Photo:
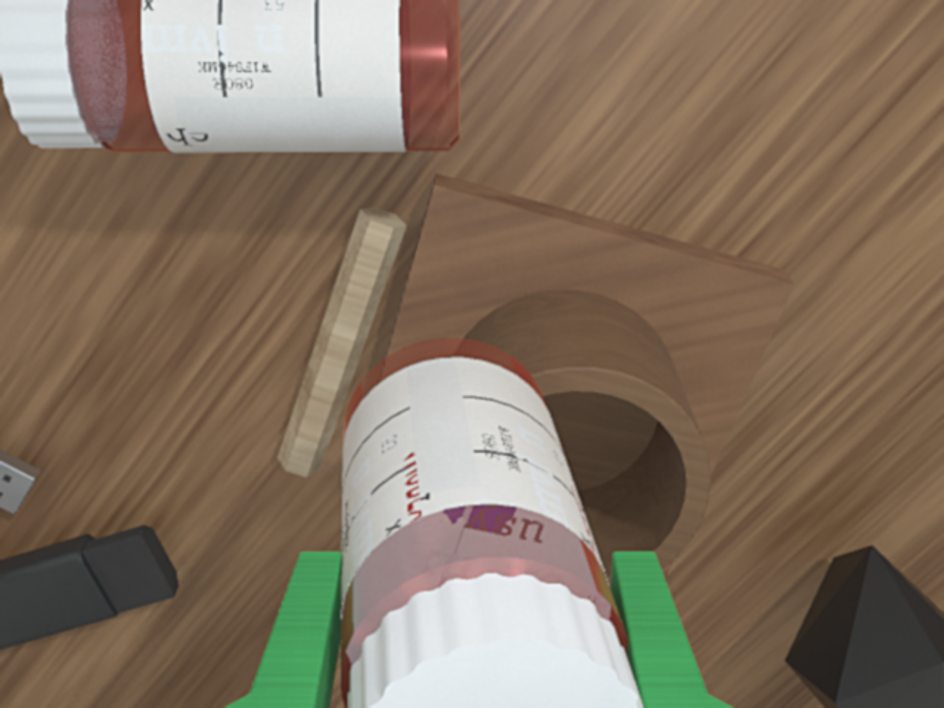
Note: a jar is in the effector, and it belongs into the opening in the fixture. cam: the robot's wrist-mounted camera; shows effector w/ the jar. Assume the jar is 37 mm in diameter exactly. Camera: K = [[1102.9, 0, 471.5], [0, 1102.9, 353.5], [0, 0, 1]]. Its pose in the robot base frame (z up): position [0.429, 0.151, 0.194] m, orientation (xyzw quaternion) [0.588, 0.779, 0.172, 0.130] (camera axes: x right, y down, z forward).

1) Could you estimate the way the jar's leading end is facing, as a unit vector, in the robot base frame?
[0.03, -0.10, -0.99]
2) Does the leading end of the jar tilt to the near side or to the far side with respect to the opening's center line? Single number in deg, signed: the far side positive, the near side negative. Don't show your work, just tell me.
0
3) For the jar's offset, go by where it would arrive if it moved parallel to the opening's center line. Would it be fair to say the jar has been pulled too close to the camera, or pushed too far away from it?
pulled
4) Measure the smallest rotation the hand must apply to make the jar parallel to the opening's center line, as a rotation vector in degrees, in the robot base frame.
[6, 2, 0]
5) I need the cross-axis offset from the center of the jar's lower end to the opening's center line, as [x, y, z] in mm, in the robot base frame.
[11.5, 29.2, 0.0]
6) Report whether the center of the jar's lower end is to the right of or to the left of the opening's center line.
left
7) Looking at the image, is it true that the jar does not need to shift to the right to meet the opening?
No
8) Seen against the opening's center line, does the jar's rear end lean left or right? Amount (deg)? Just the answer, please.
right, 6°
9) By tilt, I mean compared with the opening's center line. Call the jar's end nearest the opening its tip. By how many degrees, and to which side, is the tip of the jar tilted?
6° to the left
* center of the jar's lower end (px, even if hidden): x=445, y=426
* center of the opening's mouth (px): x=574, y=490
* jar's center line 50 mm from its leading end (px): x=473, y=596
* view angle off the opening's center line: 32°
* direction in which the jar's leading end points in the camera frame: [-0.10, -0.42, 0.90]
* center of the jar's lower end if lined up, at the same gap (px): x=578, y=514
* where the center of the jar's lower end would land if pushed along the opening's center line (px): x=446, y=404
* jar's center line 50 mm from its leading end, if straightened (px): x=438, y=597
